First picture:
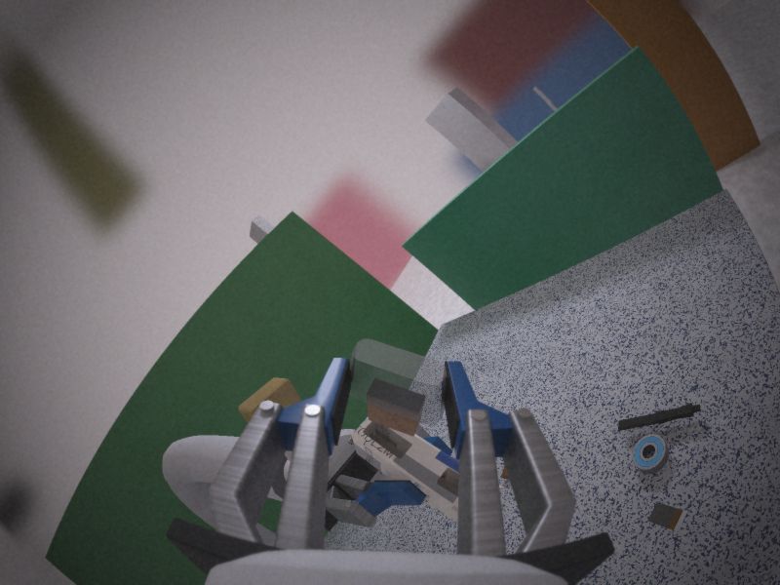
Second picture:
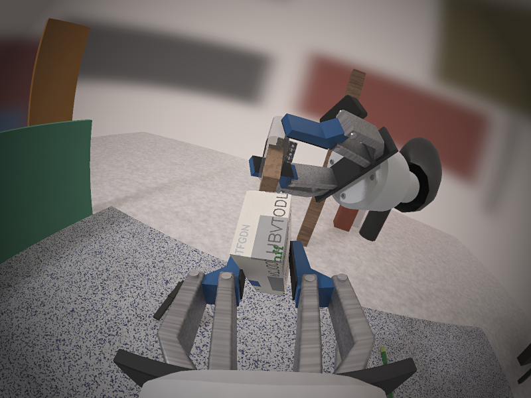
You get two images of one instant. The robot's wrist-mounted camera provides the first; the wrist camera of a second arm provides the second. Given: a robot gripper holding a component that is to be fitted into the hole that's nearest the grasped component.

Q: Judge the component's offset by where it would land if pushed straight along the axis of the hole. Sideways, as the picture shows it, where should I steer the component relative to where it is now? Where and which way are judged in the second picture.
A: Further right

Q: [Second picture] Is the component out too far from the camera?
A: Yes

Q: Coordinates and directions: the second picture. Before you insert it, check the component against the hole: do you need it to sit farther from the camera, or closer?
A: Closer

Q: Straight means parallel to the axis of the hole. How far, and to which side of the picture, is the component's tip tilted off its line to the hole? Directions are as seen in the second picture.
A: 2.1° to the right

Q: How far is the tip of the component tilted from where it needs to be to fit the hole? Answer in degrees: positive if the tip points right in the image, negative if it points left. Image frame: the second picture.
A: +2.1°

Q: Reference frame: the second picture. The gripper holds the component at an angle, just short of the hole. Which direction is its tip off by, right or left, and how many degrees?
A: Right, 2.1 degrees
